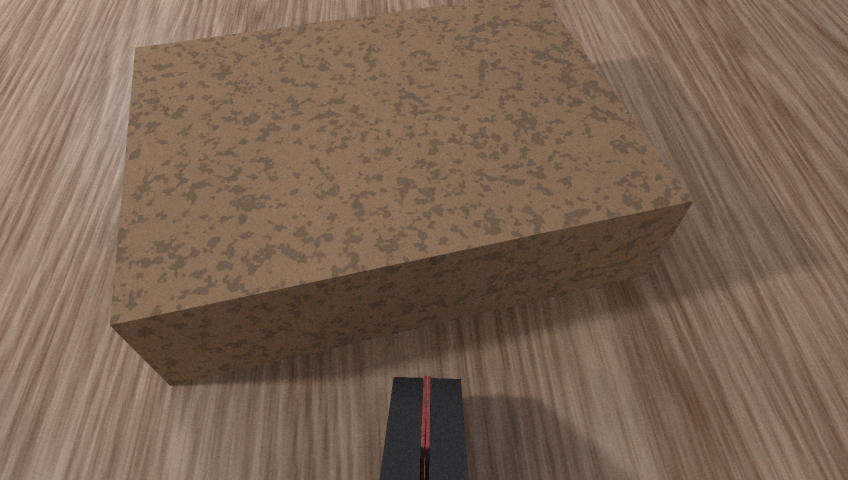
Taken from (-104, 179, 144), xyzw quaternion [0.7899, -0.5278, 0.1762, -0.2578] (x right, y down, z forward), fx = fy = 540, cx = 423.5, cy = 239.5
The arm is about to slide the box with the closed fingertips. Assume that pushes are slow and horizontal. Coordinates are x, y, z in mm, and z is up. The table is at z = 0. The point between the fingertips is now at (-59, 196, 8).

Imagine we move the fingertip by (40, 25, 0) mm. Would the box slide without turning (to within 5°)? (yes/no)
yes
